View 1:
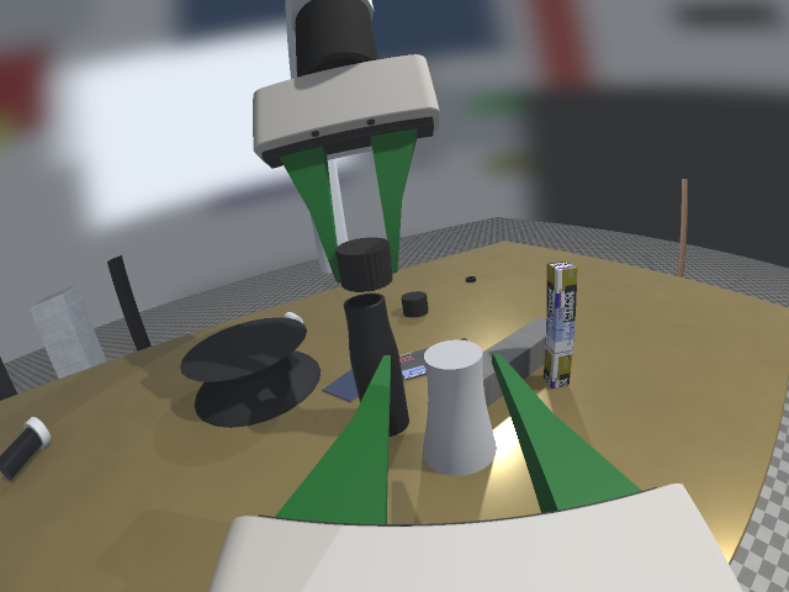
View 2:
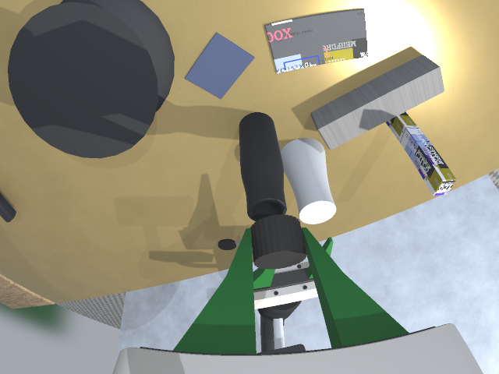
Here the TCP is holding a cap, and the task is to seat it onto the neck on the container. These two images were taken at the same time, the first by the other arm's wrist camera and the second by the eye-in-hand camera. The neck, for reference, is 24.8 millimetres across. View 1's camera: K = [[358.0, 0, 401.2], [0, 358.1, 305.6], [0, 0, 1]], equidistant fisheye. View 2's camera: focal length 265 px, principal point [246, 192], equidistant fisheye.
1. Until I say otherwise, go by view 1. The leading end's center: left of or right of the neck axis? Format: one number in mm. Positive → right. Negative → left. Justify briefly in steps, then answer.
Leading end at [367, 280], neck at [363, 300]
Gap along the axis ≈ 11.5 mm
Pushed straight on, it lands at [370, 299]
Its miss has a component of 6.4 px right
Scale that way ≈ 1.71 px/mm
Offset = 6.4 / 1.71 = 3.7 mm
Answer: +3.7
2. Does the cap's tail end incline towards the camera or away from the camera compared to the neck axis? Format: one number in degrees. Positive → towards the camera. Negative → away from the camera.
+7
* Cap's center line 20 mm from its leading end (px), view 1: [362, 248]
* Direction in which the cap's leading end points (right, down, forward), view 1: [0.09, 0.88, 0.47]
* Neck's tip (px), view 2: [267, 211]
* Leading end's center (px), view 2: [275, 227]
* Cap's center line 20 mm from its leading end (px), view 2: [280, 258]
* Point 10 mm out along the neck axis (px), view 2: [268, 225]
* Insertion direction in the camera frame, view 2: [-0.04, -0.74, 0.67]
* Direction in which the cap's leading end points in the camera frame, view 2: [-0.09, -0.82, 0.57]
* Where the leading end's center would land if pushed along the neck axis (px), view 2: [273, 211]
